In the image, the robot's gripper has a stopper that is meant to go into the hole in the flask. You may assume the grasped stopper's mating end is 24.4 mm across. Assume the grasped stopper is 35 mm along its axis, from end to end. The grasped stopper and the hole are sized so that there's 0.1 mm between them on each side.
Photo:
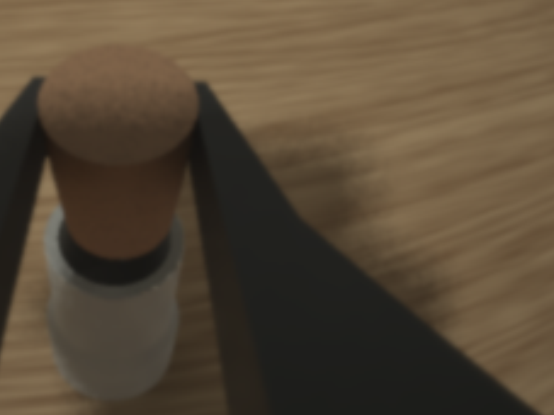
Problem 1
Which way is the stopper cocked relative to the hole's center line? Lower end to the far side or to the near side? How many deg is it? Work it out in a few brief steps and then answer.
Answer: Lower end at [118, 212]
30 mm back along its center line: [118, 119]
If it were straight, that would be at [122, 114]
The difference has a component of 4.9 px to the near side
At about 4.45 px/mm, that's 4.9 / 4.45 = 1.1 mm
Its top leans asin(1.1 / 30) = 2° that way, so its lower end points to the far side
Answer: Far side, 2 degrees
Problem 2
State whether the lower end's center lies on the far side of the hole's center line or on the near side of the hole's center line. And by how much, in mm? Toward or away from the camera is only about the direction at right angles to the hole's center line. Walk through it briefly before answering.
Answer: Lower end at [118, 212], hole at [114, 236]
Gap along the axis ≈ 11.6 mm
Pushed straight in, it lands at [117, 240]
Its miss has a component of 3.8 px to the near side
Scale that way ≈ 3.88 px/mm
Offset = 3.8 / 3.88 = 1.0 mm
Answer: Near side, 1.0 mm
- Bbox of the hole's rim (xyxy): [57, 191, 171, 286]
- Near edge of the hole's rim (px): [113, 286]
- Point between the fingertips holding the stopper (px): [118, 109]
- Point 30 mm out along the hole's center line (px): [116, 152]
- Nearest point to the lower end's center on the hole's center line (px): [115, 208]
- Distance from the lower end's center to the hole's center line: 1.2 mm
